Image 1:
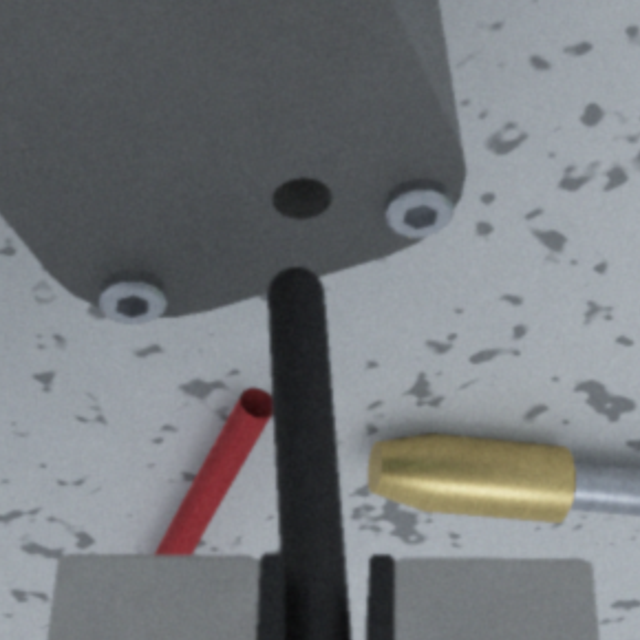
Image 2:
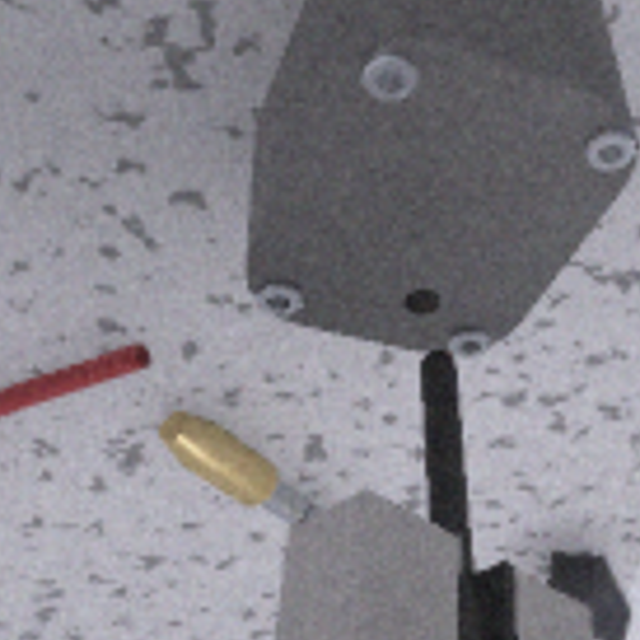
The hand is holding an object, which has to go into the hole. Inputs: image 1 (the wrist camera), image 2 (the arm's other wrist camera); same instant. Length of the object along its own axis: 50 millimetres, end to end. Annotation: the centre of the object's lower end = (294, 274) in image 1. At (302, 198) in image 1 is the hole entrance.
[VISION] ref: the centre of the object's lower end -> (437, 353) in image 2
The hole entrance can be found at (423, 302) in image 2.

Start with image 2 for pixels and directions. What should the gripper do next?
Move the object 1.4 mm left and 2.7 mm away from the camera. Then slide it straight in.
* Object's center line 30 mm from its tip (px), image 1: (316, 607)
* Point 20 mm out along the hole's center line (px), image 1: (315, 386)
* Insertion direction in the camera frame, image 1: [-0.10, -0.73, 0.67]
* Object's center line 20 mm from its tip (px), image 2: (447, 493)
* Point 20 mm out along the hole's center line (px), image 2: (431, 427)
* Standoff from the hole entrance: 10.9 mm
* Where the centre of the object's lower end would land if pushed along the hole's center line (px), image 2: (432, 288)
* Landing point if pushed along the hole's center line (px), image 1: (288, 176)
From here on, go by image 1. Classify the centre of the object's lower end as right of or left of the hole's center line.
Left
